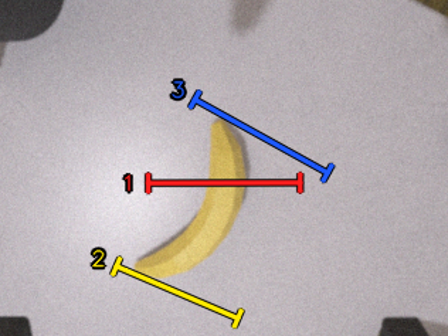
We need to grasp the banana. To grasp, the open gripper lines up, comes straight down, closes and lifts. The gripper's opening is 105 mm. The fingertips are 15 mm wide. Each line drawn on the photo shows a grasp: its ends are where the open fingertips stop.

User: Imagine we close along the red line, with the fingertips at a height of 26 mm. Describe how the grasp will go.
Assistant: The fingers miss it, and close on air.
